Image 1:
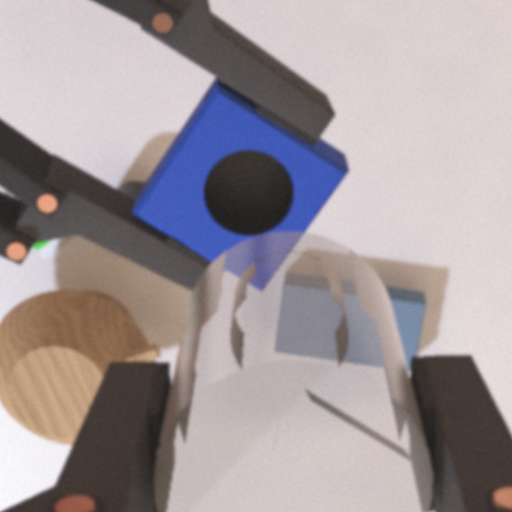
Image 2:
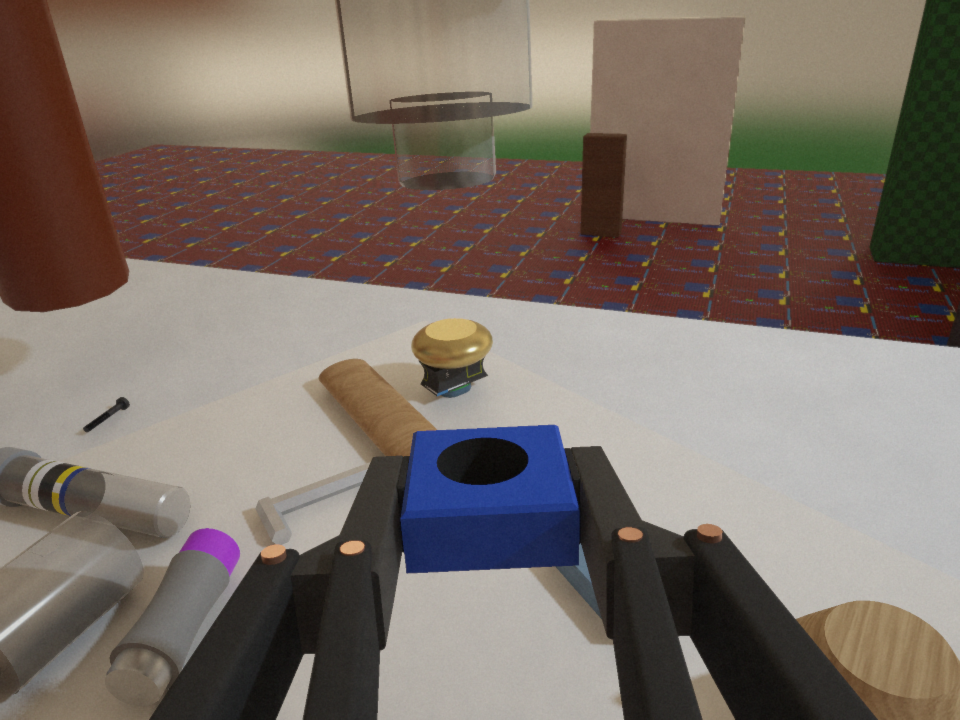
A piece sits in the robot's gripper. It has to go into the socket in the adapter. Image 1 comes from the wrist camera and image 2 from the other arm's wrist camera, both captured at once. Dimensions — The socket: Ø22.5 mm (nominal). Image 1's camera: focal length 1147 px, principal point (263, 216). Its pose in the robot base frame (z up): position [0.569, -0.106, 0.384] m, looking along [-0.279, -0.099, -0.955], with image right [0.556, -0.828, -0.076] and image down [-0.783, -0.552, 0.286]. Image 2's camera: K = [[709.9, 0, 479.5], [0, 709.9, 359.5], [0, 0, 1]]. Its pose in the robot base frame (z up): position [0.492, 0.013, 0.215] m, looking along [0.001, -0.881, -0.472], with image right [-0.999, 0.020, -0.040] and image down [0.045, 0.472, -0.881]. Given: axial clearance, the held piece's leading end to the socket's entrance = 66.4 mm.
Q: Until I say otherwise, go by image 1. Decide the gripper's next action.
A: Move the piece 8.0 mm left. Then push it straight in.
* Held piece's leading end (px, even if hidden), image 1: (288, 301)
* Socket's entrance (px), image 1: (248, 193)
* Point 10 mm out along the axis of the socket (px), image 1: (248, 206)
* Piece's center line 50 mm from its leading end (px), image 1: (291, 424)
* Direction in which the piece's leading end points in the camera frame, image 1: [0.01, -0.30, 0.95]
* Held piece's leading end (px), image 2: (447, 180)
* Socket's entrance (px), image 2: (482, 459)
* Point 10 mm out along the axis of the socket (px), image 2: (480, 423)
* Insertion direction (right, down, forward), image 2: [0.05, 0.92, 0.38]
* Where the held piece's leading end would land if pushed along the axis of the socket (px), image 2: (464, 447)
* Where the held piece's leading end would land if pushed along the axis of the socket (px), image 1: (281, 193)

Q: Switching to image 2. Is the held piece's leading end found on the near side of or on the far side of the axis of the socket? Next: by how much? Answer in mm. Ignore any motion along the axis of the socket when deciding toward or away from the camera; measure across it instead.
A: Far side, 6.7 mm

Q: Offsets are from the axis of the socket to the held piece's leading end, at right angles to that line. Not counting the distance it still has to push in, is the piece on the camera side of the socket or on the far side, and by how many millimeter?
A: On the far side, 6.7 mm.
